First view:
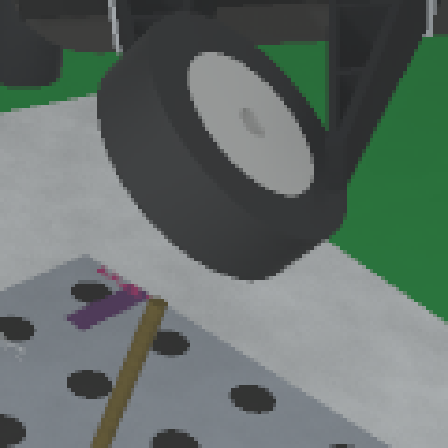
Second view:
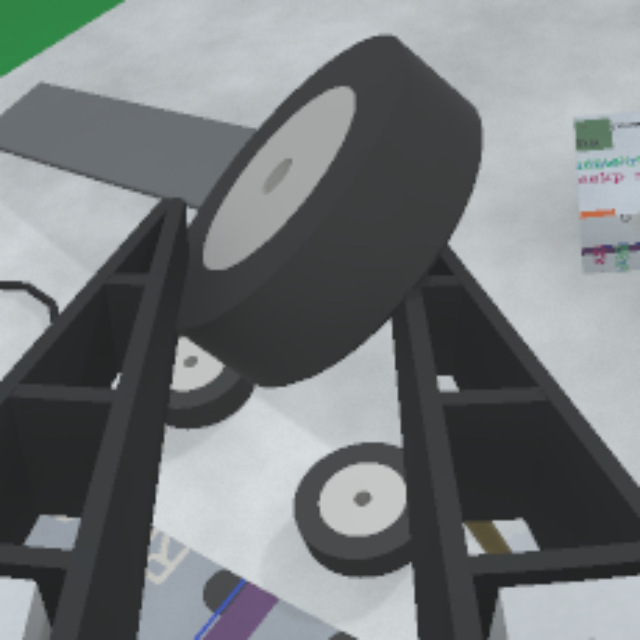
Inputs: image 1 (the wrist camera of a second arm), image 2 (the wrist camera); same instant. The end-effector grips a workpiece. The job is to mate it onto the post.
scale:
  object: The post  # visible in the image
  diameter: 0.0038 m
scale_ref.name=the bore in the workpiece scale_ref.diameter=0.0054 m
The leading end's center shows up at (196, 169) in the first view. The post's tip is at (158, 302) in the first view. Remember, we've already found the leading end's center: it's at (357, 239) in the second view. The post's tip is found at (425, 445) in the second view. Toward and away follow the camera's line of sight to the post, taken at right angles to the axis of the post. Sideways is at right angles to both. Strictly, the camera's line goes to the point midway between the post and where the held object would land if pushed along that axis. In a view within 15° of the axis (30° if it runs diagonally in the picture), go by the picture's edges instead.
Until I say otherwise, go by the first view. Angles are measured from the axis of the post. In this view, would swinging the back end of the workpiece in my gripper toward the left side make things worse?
No
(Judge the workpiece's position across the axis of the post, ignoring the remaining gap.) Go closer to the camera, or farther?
Farther.
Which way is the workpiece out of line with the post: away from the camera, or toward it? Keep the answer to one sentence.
It is out of line toward the camera.
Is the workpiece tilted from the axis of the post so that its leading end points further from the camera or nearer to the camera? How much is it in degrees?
10.0° further
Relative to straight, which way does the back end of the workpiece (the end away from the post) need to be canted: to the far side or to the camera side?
Far side
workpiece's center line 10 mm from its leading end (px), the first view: (239, 133)
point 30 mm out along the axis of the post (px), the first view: (214, 160)
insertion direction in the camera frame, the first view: [-0.28, 0.80, 0.52]
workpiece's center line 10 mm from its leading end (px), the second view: (295, 191)
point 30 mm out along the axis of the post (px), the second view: (342, 322)
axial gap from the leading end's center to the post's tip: 31.8 mm
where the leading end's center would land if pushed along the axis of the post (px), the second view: (439, 378)
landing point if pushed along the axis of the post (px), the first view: (134, 325)
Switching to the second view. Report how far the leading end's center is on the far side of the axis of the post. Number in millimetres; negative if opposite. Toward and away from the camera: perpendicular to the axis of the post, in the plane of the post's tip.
8.9
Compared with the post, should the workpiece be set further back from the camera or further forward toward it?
Further forward
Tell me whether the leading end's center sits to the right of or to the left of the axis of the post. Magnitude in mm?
6.6 mm right
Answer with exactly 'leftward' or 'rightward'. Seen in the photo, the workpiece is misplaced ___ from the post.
rightward
